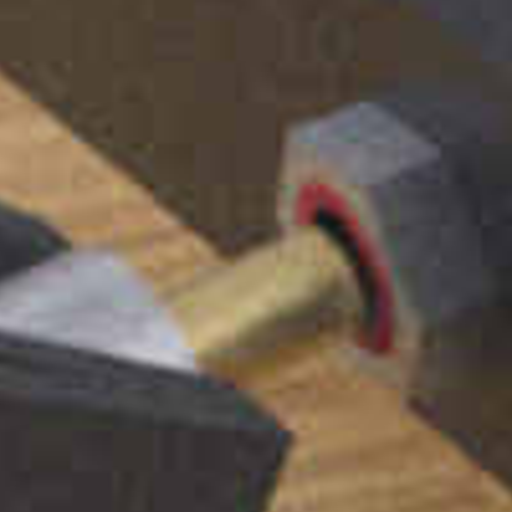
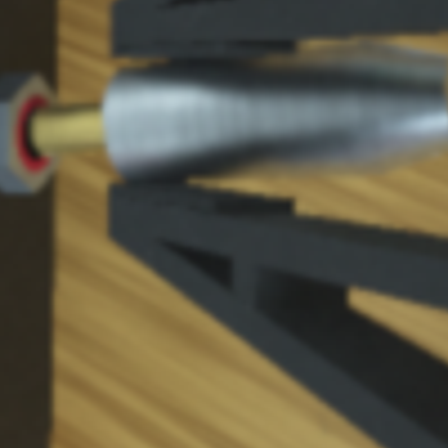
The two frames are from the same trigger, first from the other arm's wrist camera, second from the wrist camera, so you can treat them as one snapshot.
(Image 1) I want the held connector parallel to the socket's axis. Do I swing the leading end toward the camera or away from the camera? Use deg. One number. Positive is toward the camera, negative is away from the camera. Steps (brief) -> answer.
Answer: Leading end at [343, 275]
10 mm back along its center line: [159, 365]
If it were straight, that would be at [149, 357]
The difference has a component of 5.5 px toward the camera
At about 6.89 px/mm, that's 5.5 / 6.89 = 0.8 mm
Its rear end leans asin(0.8 / 10) = 5° that way, so its leading end points away from the camera
Final answer: 5
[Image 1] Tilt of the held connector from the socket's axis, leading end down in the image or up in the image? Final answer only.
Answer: Up
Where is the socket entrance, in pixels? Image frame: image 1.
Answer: [346, 268]
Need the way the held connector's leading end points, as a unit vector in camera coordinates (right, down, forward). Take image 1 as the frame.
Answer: [0.74, -0.45, 0.49]
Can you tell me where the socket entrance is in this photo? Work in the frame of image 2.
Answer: [35, 133]
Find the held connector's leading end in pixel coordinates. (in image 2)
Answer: [39, 131]
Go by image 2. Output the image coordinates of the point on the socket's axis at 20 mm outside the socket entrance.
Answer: [212, 140]
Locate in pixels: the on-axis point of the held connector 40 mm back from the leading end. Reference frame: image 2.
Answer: [434, 103]
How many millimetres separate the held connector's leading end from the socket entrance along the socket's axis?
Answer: 0.3 mm
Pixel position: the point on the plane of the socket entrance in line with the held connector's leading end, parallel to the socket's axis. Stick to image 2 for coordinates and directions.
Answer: [36, 131]
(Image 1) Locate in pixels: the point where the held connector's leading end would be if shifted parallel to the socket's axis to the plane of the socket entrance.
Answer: [349, 272]
